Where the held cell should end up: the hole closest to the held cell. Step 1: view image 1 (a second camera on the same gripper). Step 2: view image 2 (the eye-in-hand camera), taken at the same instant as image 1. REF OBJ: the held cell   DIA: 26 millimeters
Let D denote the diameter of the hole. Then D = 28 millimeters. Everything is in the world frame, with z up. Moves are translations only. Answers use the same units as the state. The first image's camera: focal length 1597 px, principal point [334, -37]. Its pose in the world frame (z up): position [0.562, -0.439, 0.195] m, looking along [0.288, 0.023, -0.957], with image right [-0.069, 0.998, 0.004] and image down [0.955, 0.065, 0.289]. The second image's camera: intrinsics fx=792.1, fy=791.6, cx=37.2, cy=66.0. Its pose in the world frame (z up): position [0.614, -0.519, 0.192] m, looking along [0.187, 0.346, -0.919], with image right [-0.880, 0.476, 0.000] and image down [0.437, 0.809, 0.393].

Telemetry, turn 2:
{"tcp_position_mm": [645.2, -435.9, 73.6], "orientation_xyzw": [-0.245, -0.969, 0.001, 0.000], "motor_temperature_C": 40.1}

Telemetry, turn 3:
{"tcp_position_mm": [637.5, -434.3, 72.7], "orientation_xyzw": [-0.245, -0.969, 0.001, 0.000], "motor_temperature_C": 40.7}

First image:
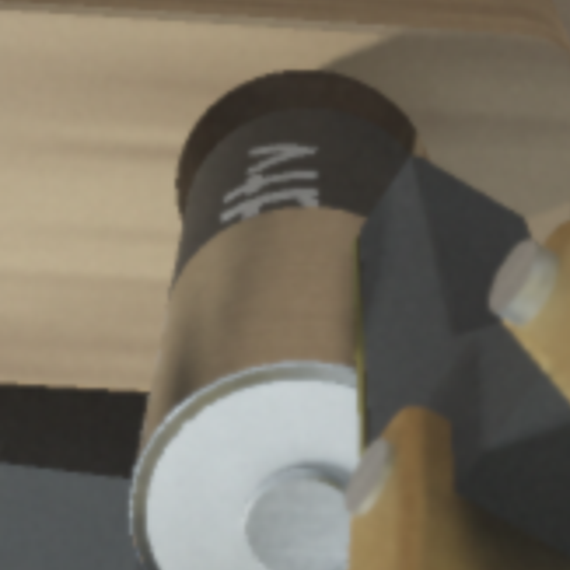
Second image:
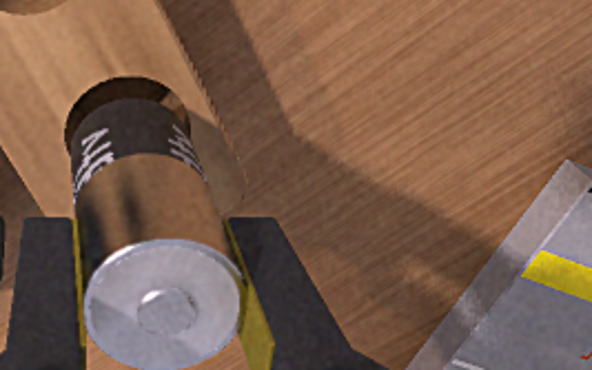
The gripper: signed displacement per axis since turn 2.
[-7.7, 1.6, -0.9]

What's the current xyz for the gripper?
[637.5, -434.3, 72.7]

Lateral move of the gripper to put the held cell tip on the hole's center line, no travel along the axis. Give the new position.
[637.1, -435.0, 72.7]
